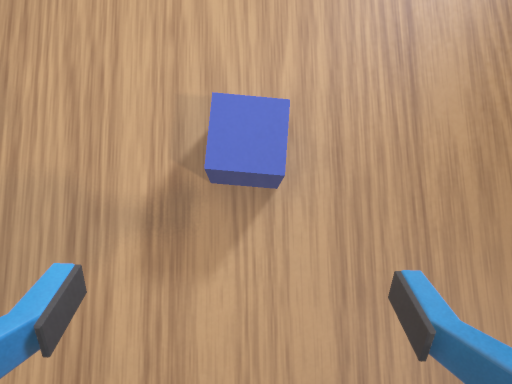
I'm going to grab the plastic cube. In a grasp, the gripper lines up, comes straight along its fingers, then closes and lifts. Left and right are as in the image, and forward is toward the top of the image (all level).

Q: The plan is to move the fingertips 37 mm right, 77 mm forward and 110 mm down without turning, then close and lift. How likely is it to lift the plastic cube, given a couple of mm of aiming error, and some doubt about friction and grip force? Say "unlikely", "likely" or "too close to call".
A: unlikely
